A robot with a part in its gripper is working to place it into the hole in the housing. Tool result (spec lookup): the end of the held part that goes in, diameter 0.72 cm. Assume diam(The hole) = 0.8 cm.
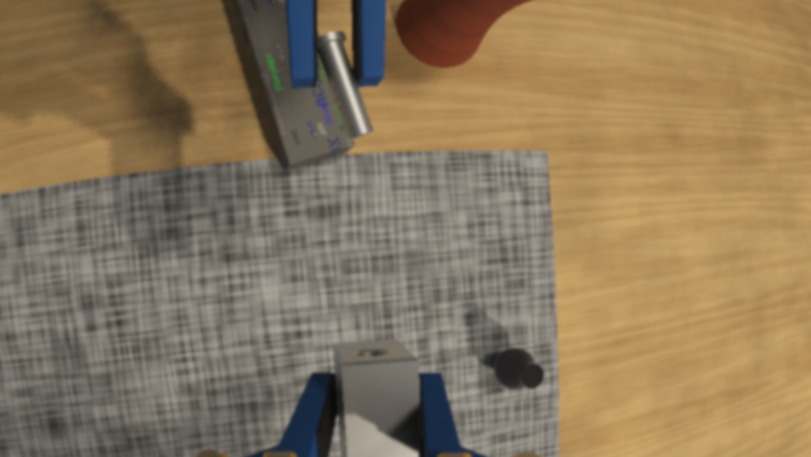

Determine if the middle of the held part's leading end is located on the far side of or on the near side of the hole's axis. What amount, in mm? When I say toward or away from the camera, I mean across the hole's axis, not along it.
Far side, 13.7 mm
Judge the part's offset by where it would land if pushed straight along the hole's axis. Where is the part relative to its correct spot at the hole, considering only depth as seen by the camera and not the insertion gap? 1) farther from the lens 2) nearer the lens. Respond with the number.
1
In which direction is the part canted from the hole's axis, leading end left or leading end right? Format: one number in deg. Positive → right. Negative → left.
17.0
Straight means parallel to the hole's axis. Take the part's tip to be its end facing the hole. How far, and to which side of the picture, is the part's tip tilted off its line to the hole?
17.0° to the right
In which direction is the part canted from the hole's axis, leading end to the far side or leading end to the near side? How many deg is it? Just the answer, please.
Far side, 4.2°
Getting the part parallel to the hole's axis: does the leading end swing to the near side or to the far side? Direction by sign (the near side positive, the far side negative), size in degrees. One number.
4.2
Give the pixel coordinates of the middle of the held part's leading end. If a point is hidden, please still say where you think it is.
(361, 135)
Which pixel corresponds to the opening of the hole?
(371, 352)
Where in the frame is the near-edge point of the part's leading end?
(361, 134)
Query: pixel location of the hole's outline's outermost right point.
(386, 351)
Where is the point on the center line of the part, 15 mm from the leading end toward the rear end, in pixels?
(343, 83)
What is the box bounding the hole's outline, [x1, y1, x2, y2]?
[355, 349, 386, 356]
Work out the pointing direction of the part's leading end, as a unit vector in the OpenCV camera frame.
[0.32, 0.91, 0.27]
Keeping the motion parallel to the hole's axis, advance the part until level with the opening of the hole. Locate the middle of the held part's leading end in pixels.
(369, 341)
